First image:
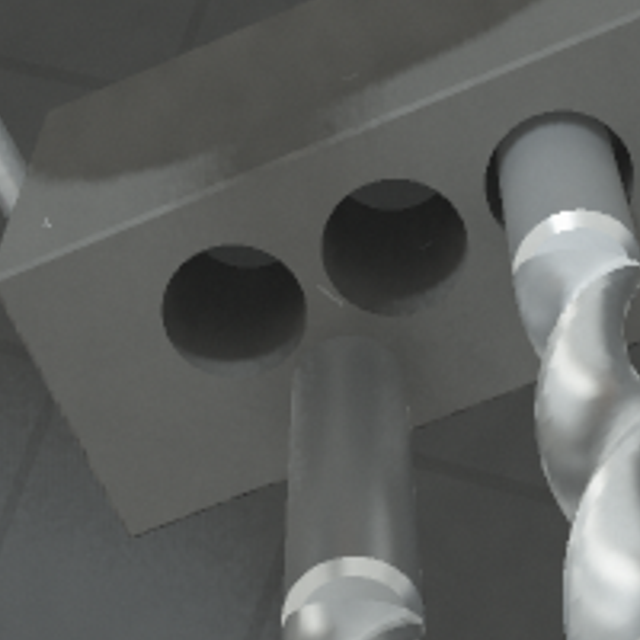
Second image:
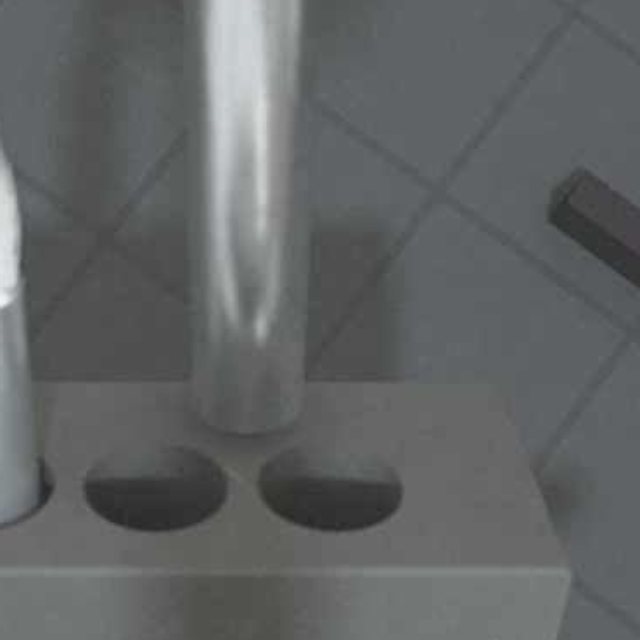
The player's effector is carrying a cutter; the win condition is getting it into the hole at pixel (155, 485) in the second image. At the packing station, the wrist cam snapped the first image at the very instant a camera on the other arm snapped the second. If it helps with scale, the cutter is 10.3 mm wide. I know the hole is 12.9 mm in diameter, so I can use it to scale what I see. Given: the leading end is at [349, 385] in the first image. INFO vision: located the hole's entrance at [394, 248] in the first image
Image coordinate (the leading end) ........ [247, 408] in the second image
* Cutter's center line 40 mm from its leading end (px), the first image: [352, 580]
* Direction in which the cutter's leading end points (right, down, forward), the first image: [-0.01, -0.41, 0.91]
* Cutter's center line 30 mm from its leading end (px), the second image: [250, 107]
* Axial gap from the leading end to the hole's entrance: 1.5 mm
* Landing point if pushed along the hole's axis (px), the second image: [246, 422]
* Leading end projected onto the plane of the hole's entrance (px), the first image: [349, 378]
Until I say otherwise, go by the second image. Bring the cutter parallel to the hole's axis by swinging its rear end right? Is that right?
Yes
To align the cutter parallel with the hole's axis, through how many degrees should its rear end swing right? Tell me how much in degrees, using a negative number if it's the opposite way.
2
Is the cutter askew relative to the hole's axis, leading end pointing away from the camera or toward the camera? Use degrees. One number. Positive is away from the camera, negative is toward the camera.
3
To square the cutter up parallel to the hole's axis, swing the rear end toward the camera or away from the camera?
Away
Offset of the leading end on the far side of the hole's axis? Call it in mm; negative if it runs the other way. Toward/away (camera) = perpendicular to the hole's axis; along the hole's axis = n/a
10.2
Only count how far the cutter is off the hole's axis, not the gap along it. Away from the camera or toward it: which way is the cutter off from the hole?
away
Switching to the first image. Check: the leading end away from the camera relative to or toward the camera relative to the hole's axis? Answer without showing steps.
Away
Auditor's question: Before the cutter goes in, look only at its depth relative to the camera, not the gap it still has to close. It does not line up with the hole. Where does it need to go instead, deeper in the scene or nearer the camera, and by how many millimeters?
Nearer the camera, 12.4 mm
